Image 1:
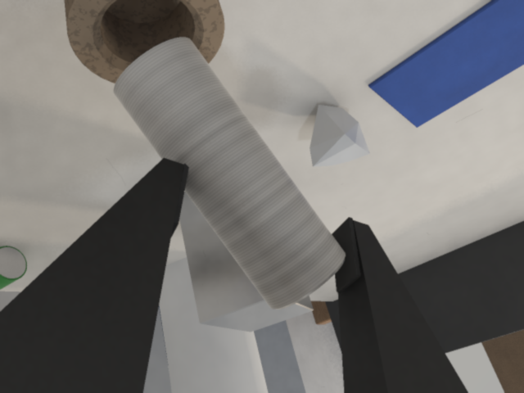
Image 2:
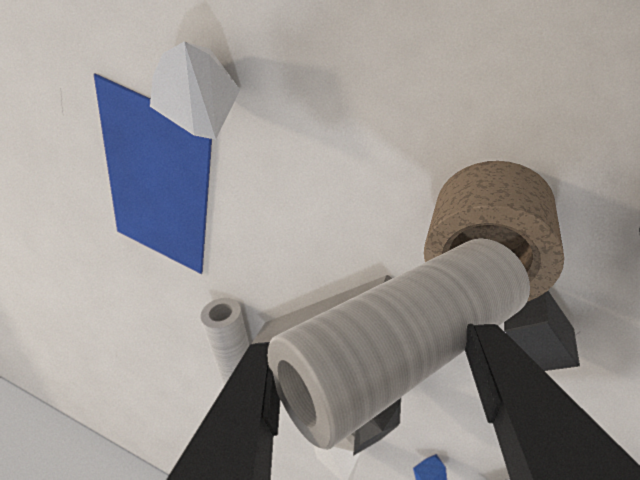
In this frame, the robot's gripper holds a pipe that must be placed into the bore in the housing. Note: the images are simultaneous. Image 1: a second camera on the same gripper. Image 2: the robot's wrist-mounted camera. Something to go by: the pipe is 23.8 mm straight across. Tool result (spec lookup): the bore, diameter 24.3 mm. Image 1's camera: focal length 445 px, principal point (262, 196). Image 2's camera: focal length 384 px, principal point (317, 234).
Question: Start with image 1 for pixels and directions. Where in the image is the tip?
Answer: (154, 68)
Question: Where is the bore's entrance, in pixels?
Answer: (150, 36)
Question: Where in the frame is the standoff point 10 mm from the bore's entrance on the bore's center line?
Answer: (156, 64)
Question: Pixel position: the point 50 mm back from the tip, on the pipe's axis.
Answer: (269, 227)
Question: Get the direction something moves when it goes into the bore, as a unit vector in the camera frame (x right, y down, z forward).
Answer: [-0.25, -0.87, 0.43]
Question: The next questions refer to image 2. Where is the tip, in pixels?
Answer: (488, 277)
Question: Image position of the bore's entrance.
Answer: (488, 260)
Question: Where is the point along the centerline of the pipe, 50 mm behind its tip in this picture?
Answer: (360, 354)
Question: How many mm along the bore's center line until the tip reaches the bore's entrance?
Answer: 9.8 mm
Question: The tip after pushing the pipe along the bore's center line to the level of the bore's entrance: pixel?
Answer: (489, 256)
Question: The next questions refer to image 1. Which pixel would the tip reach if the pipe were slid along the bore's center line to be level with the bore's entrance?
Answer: (148, 41)
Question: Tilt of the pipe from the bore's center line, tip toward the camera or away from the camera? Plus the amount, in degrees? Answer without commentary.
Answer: toward, 22.8 degrees
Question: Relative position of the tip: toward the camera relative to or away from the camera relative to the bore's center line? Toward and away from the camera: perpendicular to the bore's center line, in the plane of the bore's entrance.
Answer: away
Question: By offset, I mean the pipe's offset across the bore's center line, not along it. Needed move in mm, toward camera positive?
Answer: 1.5 mm
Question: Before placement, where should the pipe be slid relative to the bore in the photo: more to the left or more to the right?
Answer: It should be slid more to the right.
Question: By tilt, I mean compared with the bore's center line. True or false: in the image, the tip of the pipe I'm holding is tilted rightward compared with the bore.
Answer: False
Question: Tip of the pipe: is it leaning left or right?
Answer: Left.
